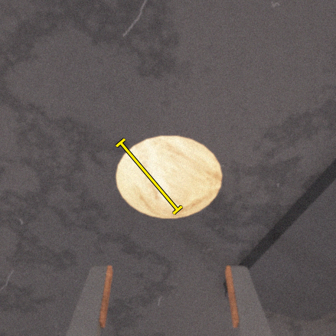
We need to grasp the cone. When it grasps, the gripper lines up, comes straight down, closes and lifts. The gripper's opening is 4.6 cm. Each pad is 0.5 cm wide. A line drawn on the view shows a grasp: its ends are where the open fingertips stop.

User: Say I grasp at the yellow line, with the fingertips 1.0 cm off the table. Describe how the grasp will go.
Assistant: A finger hits the cone on the way in.
